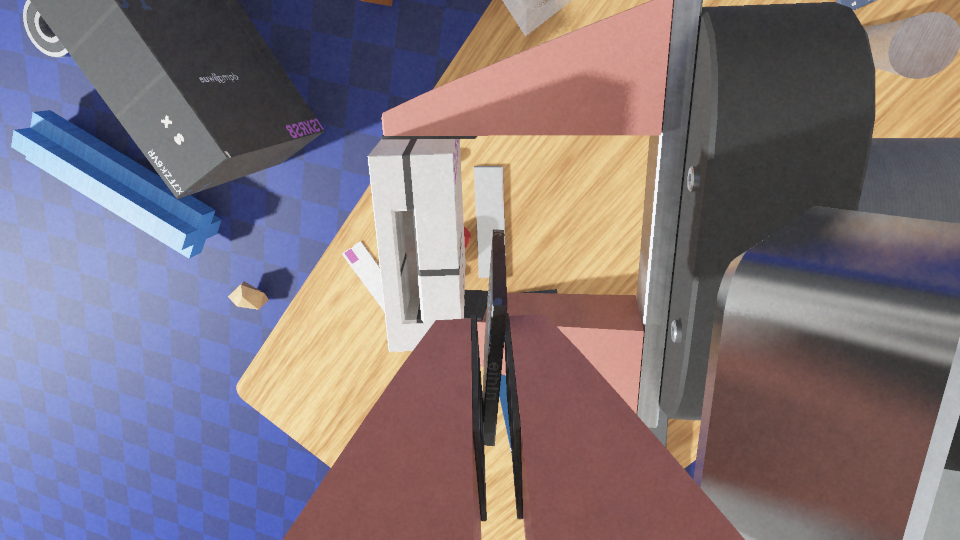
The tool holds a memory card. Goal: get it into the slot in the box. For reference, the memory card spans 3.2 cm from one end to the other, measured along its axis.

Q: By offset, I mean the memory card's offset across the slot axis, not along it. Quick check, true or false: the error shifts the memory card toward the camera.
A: True
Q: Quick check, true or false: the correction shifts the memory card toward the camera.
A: False
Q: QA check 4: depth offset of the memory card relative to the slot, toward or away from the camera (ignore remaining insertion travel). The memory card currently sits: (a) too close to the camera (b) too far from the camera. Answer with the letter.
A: a
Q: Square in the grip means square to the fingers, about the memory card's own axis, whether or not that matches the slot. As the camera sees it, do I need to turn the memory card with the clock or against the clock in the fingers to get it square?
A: against
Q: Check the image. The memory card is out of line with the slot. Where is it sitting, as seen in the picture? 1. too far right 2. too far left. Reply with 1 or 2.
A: 1
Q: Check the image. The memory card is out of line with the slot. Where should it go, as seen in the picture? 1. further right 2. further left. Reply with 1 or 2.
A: 2
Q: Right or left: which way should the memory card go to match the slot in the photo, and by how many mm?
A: Left, 18 mm
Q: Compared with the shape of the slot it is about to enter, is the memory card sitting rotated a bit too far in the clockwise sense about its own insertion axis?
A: Yes
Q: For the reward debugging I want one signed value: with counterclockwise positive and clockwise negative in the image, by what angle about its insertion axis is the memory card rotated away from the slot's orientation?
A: -5°
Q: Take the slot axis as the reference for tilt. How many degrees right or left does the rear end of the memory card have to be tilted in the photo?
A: 2° right.
